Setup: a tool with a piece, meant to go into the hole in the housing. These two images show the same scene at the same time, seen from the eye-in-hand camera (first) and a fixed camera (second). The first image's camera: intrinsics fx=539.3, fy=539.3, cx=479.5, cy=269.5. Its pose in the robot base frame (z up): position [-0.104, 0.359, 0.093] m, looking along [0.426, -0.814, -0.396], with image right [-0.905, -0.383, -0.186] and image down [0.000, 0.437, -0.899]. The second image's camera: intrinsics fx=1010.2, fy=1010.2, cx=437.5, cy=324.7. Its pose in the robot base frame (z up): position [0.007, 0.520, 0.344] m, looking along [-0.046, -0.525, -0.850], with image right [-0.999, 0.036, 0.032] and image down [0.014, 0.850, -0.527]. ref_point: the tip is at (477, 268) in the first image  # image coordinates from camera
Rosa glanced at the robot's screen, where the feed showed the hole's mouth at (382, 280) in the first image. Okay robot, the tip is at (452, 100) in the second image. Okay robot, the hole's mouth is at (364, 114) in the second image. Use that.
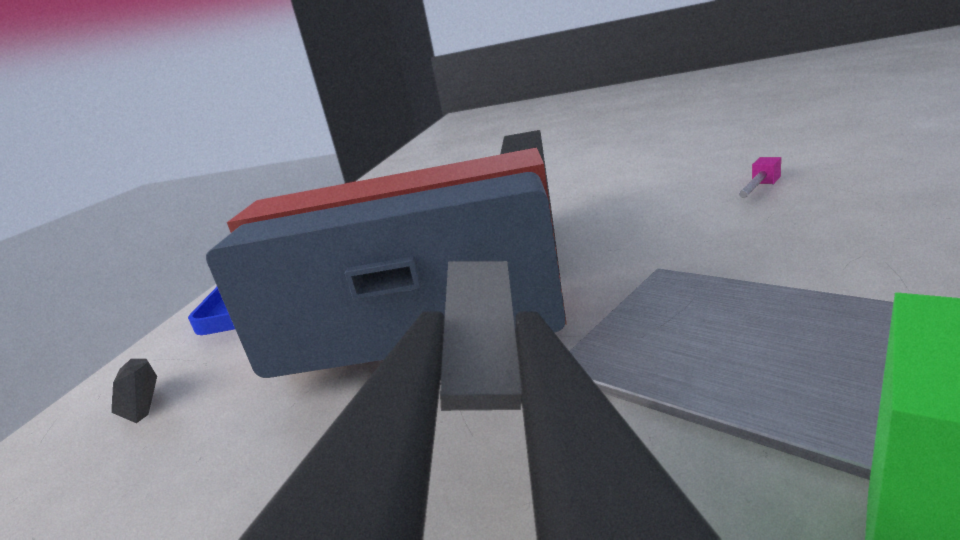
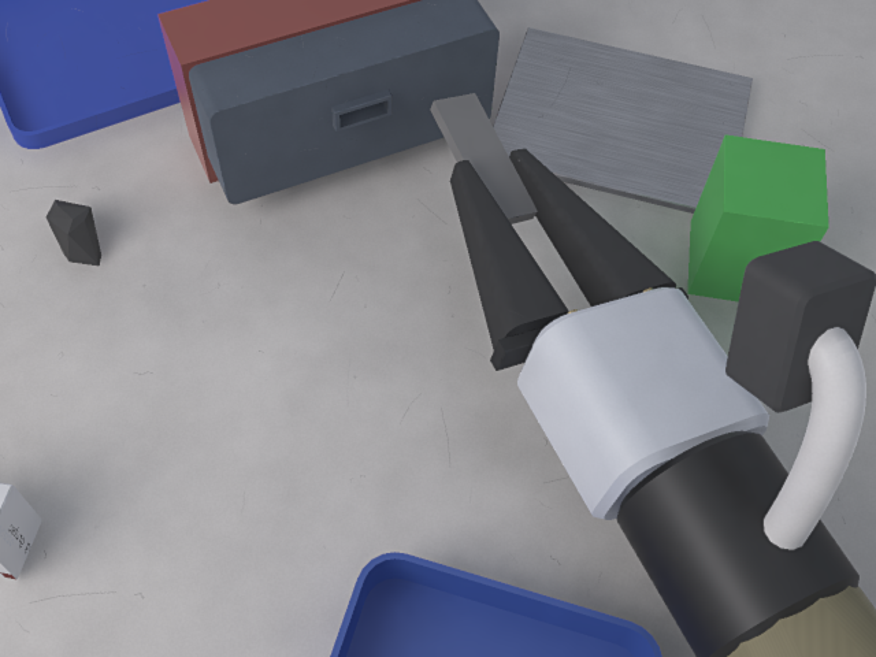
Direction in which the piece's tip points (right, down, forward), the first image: [-0.02, -0.54, 0.84]
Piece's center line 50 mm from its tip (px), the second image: (500, 193)
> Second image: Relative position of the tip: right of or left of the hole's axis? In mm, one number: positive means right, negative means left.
36.1
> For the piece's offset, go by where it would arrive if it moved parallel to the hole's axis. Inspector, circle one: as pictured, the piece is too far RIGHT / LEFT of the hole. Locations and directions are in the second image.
Right
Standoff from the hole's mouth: 10.5 mm
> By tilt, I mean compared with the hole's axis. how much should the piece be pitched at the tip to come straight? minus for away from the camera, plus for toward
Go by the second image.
-8°
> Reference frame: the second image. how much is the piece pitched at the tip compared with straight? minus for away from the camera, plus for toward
+8°
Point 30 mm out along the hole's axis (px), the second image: (391, 162)
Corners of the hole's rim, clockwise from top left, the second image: (339, 115), (388, 100), (388, 112), (340, 127)
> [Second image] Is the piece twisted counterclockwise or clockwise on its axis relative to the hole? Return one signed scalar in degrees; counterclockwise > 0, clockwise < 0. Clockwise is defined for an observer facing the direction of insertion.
-11
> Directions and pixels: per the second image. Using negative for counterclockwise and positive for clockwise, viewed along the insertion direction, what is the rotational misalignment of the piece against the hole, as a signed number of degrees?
+11°
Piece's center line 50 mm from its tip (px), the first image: (480, 364)
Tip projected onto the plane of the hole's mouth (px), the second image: (442, 85)
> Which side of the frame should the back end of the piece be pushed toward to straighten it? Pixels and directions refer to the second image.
Right
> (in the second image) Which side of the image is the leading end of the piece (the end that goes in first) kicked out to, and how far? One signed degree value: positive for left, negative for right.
-4°
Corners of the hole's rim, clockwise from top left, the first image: (351, 276), (409, 266), (414, 284), (356, 294)
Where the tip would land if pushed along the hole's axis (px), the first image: (478, 256)
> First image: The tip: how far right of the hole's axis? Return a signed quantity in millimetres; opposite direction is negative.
33.0
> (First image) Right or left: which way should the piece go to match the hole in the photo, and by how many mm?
Left, 33.0 mm
